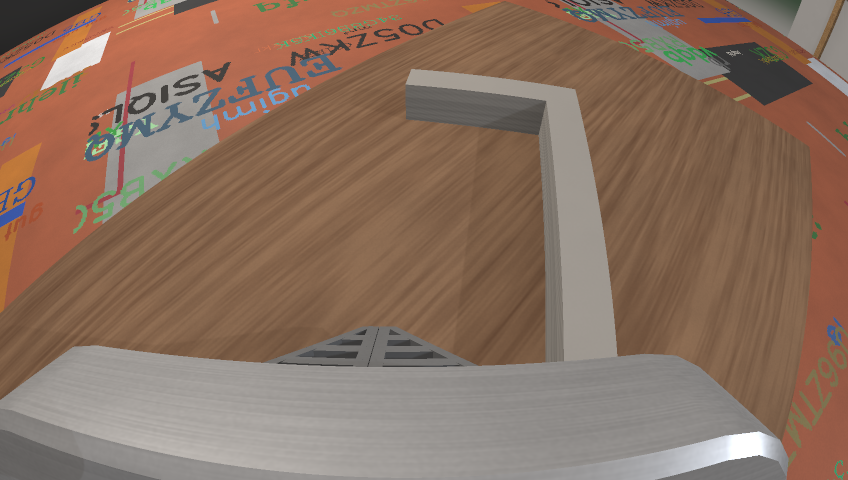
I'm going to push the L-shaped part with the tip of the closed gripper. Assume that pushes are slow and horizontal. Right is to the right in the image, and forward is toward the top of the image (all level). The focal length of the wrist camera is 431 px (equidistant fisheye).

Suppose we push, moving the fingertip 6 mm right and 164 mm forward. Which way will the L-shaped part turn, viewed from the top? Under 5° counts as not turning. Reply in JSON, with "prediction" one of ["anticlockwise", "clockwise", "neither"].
{"prediction": "clockwise"}

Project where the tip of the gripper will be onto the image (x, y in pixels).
(412, 65)

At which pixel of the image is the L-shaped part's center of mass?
(539, 181)

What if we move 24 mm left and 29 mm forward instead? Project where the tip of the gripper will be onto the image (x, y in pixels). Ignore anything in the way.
(313, 269)

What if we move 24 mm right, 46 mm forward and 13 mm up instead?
(461, 203)
